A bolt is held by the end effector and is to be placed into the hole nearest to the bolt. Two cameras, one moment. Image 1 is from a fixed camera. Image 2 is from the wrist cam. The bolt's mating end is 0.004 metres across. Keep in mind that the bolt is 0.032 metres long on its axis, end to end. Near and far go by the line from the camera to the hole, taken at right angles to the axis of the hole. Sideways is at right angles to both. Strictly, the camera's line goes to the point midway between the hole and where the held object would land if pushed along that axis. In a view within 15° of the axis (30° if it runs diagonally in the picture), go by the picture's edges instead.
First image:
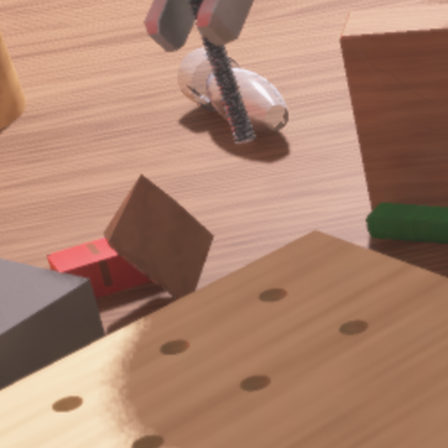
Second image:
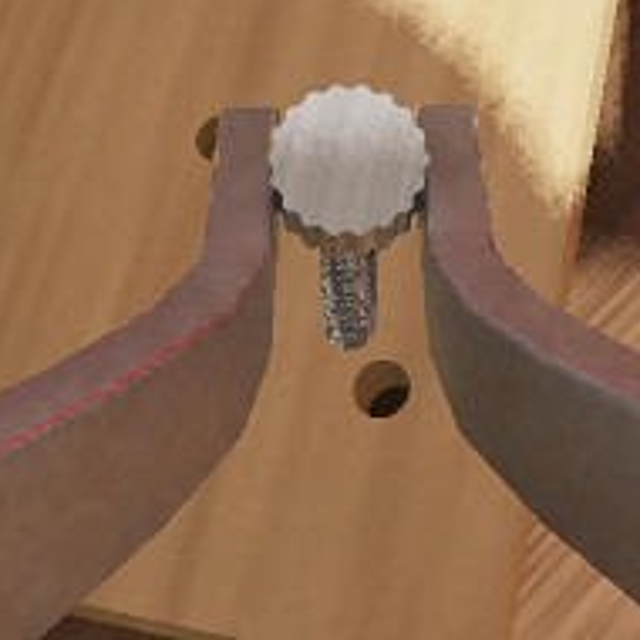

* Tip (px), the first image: (246, 140)
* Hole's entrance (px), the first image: (272, 295)
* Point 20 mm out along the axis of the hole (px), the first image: (251, 199)
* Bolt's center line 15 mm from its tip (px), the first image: (219, 61)
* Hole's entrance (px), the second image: (381, 388)
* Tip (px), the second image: (349, 325)
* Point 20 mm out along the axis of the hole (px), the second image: (333, 302)
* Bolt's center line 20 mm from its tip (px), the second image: (348, 229)
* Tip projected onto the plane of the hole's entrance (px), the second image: (417, 448)
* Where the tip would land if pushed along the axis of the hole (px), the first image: (276, 278)
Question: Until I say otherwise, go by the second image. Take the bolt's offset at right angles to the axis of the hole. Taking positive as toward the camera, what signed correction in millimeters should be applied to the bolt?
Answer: -7 mm
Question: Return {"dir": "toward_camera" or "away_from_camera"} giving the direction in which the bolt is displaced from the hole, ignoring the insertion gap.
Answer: {"dir": "toward_camera"}
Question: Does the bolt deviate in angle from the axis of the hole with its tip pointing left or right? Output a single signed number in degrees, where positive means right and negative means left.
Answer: -8
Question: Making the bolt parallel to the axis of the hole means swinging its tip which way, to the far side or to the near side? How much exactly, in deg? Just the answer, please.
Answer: Near side, 10°
